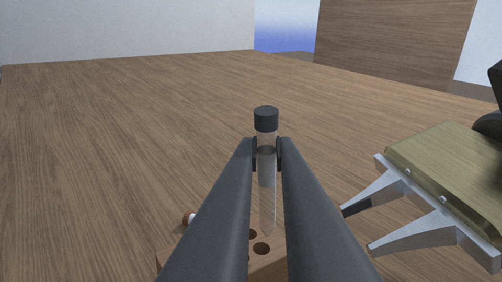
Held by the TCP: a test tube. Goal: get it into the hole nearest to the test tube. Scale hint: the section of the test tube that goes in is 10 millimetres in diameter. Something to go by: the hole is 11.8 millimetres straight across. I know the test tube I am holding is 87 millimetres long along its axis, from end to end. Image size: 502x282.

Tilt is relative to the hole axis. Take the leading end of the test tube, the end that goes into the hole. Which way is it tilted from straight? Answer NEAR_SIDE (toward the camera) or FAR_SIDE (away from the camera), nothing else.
FAR_SIDE
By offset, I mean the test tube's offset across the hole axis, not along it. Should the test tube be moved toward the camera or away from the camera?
away from the camera
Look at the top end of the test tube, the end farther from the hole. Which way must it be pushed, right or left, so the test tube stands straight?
Right
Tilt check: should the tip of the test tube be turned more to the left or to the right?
left
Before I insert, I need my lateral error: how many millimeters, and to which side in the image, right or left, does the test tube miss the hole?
3.3 mm, right
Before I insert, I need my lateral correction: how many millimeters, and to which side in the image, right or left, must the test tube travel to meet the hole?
3.3 mm, left
